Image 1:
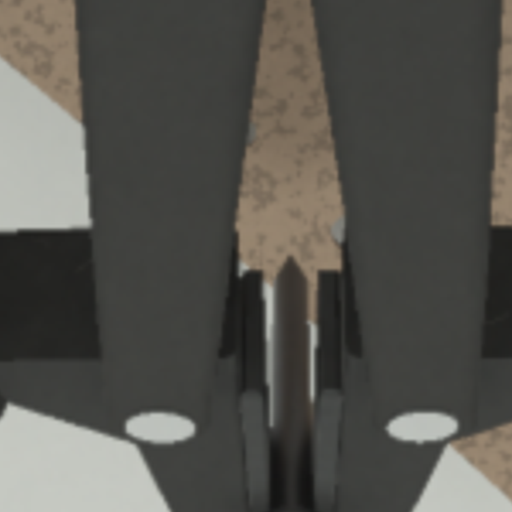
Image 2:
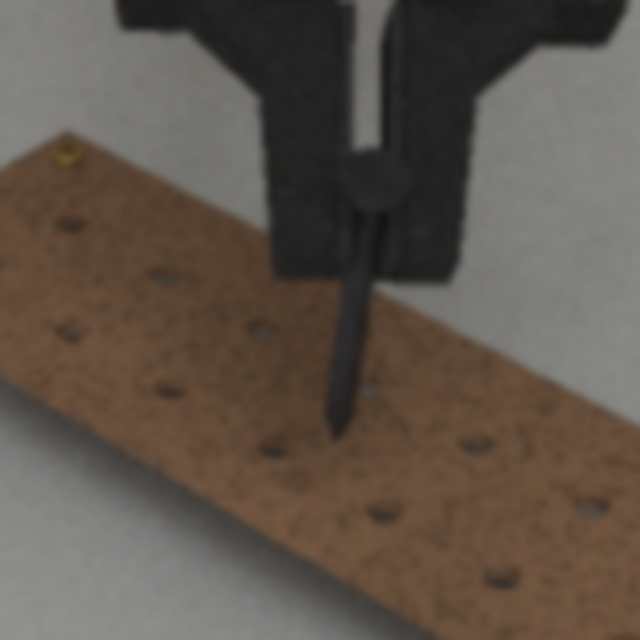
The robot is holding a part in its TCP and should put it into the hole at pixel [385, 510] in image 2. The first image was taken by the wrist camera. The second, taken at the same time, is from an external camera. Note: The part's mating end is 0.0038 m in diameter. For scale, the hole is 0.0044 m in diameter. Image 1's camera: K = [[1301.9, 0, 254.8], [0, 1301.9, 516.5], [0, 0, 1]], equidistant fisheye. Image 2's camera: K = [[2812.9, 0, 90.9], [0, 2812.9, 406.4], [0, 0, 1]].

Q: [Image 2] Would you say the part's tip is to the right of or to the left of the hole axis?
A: Left
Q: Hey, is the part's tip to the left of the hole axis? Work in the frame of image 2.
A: Yes
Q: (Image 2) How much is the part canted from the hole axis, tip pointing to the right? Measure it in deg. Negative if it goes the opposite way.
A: -4
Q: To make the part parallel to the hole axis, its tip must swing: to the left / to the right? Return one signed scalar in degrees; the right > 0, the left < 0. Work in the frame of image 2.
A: 4
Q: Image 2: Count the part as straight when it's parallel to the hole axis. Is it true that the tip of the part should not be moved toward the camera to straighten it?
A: No
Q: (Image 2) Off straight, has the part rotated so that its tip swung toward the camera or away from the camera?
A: Away from the camera
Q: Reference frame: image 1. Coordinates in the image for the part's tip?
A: (290, 256)
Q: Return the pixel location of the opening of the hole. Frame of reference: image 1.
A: (349, 233)
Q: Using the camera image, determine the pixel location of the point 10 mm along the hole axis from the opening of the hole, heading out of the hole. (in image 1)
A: (349, 261)
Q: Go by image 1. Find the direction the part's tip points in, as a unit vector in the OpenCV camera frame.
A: [0.02, -0.68, 0.73]
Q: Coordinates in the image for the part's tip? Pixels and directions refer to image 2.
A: (334, 442)
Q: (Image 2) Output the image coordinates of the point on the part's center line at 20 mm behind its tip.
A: (351, 332)
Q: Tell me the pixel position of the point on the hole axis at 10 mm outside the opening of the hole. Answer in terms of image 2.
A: (389, 445)
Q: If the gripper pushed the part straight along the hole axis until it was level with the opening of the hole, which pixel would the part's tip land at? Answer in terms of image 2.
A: (331, 507)
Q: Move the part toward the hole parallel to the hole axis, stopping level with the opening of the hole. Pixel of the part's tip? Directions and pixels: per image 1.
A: (294, 228)
